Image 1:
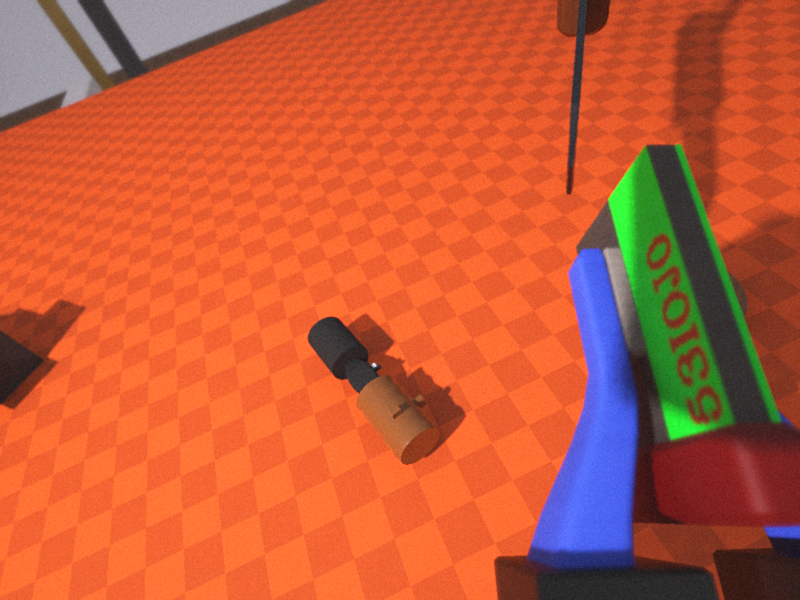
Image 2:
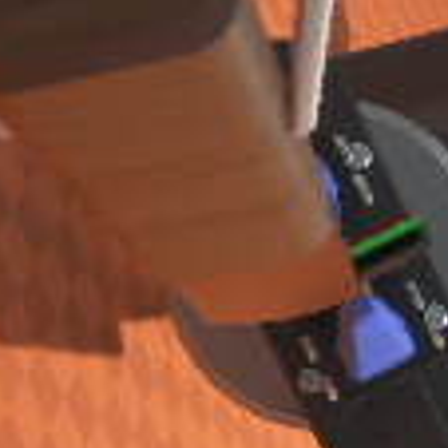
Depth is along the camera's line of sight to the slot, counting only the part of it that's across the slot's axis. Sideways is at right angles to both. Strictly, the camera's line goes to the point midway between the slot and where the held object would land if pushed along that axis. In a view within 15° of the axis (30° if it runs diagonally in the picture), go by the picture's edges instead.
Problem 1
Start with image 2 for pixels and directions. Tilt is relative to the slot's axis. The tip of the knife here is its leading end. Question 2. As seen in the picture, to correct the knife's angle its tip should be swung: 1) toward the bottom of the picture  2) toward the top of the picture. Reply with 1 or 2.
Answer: 2

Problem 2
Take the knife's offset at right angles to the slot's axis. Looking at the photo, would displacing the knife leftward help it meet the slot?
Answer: No

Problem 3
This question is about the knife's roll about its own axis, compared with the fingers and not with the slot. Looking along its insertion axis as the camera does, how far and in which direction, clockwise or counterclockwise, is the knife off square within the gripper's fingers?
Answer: It's 9° counterclockwise off square in the fingers.

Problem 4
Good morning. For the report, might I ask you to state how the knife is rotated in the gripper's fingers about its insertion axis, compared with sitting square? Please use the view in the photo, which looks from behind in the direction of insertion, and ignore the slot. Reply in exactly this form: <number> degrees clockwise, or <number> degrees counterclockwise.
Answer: 9 degrees counterclockwise

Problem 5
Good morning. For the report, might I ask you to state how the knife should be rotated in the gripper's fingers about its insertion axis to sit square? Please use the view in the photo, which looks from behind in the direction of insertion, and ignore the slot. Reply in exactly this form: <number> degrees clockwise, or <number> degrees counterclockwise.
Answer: 9 degrees clockwise

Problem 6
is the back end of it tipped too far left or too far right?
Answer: left

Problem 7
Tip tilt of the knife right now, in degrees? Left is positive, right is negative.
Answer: -7°

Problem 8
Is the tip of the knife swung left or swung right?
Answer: It's swung right.

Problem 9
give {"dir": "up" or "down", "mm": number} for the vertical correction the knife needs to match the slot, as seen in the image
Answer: {"dir": "up", "mm": 7}

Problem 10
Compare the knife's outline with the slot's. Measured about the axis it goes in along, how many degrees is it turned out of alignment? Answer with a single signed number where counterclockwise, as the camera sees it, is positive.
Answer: -16 degrees
